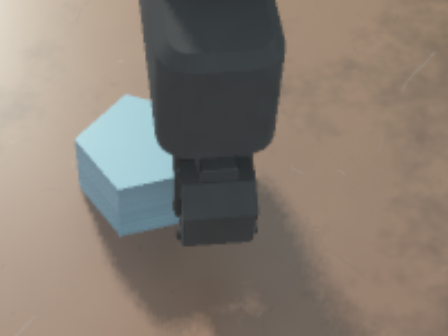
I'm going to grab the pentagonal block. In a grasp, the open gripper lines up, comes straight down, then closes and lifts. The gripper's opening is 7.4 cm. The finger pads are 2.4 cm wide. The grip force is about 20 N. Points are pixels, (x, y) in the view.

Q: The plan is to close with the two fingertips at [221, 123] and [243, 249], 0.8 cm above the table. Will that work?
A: No.
